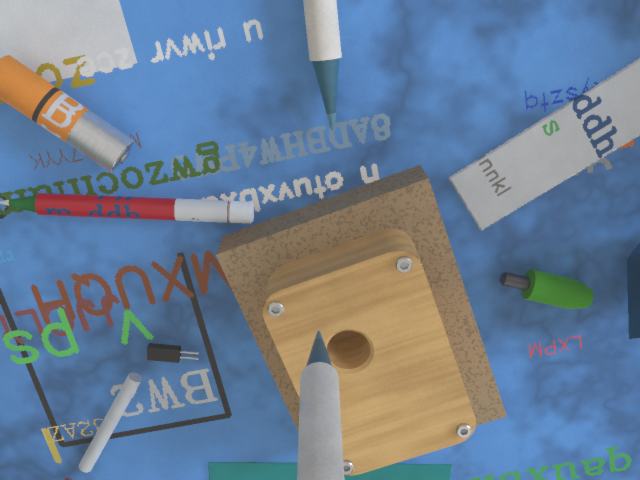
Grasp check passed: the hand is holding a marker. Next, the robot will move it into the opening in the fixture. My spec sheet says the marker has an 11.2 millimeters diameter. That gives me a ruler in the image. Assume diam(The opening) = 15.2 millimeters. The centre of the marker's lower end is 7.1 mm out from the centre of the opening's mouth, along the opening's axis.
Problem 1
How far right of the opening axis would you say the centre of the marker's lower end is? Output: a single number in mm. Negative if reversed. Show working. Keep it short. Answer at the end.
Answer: Leading end at [318, 332], opening at [348, 351]
Gap along the axis ≈ 7.1 mm
Pushed straight in, it lands at [318, 322]
Its miss has a component of 28.7 px left
Scale that way ≈ 2.94 px/mm
Offset = 28.7 / 2.94 = 9.8 mm
So: -9.8
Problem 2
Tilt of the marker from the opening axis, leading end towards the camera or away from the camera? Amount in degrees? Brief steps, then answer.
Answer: Leading end at [318, 332]
50 mm back along its center line: [320, 436]
If it were straight, that would be at [318, 425]
The difference has a component of 11.5 px away from the camera
At about 3.27 px/mm, that's 11.5 / 3.27 = 3.5 mm
Its tail end leans asin(3.5 / 50) = 4° that way, so its leading end points towards the camera
So: 4 degrees towards
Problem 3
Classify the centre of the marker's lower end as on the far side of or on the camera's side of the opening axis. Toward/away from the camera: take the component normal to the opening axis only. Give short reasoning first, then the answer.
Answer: Leading end at [318, 332], opening at [348, 351]
Gap along the axis ≈ 7.1 mm
Pushed straight in, it lands at [318, 322]
Its miss has a component of 30.6 px towards the camera
Scale that way ≈ 2.61 px/mm
Offset = 30.6 / 2.61 = 11.7 mm
So: camera's side
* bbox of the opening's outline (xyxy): [326, 332, 370, 370]
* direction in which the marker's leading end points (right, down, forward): [-0.01, -0.41, 0.91]
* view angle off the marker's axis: 32 degrees
